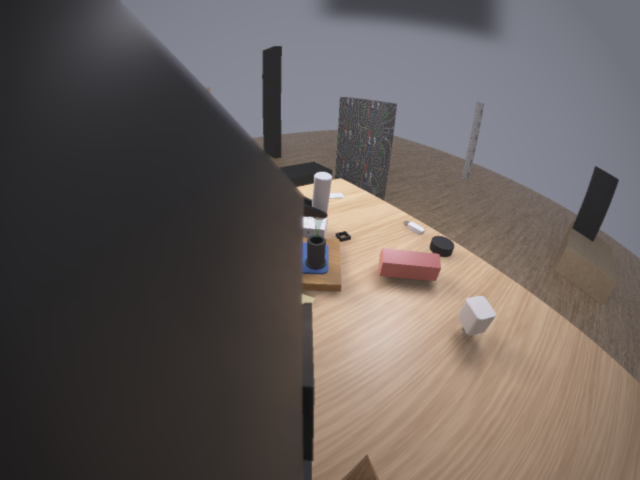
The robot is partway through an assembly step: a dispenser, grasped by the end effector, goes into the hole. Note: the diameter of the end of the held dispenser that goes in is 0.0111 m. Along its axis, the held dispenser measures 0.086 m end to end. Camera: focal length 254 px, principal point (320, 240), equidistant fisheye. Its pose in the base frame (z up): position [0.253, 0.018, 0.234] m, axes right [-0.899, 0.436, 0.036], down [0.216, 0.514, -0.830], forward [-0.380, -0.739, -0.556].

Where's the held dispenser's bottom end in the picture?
(316, 236)
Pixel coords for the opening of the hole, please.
(316, 240)
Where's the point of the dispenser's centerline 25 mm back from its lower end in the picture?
(318, 221)
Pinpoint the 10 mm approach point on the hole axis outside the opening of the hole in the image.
(316, 233)
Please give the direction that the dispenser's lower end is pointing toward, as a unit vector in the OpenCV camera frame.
[-0.09, 0.73, 0.68]
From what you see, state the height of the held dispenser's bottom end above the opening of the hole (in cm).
0.66
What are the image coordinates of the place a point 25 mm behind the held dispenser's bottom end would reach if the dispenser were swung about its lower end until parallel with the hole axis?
(317, 219)
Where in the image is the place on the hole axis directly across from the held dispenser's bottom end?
(316, 235)
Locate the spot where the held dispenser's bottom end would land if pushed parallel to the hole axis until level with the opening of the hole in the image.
(316, 241)
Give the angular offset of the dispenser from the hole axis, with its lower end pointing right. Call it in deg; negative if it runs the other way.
-3
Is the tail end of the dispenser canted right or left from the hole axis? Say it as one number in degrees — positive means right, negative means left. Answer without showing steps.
3
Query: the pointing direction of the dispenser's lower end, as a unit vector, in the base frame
[-0.02, -0.16, -0.99]
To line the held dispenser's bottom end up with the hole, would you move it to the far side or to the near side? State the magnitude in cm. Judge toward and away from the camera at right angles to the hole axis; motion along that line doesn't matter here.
Hard to tell from this view: somewhere between 0.30 cm to the near side and 0.70 cm to the far side. I'd look again from closer, or from another side.
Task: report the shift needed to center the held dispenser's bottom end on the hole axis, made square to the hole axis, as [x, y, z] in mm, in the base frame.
[-1.1, -2.3, 0.0]
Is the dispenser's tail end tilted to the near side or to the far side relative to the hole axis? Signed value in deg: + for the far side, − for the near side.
-9
